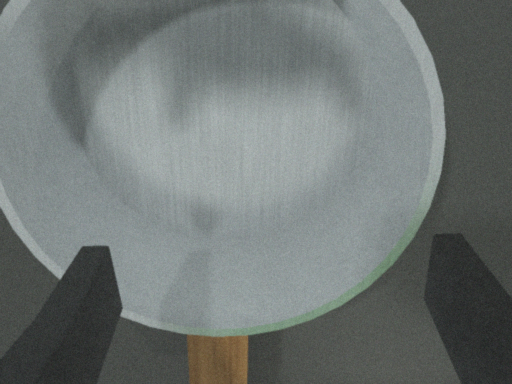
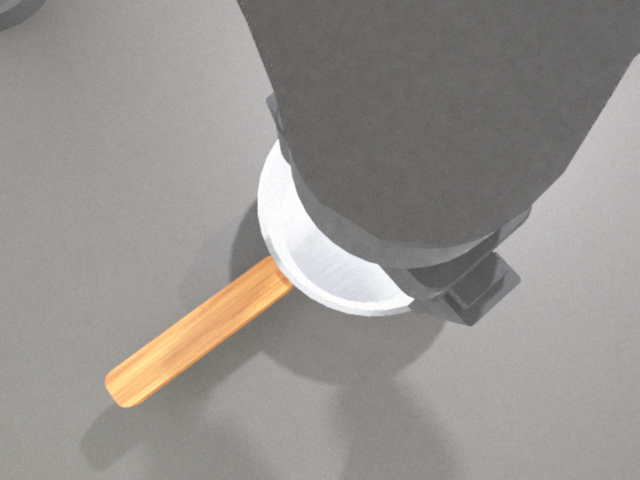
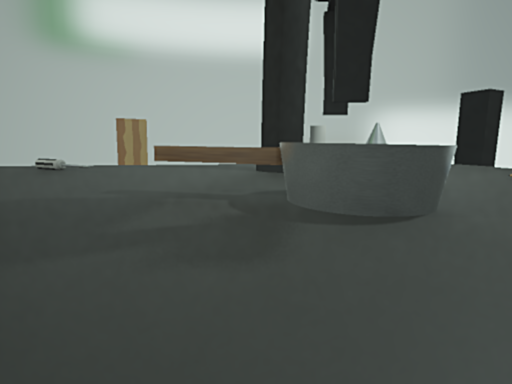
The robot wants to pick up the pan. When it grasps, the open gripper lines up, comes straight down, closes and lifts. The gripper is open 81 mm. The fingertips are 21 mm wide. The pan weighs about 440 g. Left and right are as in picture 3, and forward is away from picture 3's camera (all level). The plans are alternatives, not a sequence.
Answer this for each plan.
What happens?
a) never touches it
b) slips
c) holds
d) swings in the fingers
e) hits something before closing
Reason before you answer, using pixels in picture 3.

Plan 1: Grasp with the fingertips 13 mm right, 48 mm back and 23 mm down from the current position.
Open fingertips: (400, 137) and (367, 140)
Their height above the table: 49 mm
Way in: clear.
Between the pads: nothing. They close 3 mm short of it.
Answer: a

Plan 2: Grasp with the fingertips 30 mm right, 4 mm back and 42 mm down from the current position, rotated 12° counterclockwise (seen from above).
Open fingertips: (358, 163) and (408, 170)
Their height above the table: 30 mm
Way in: a finger hits the pan at (428, 144).
Answer: e
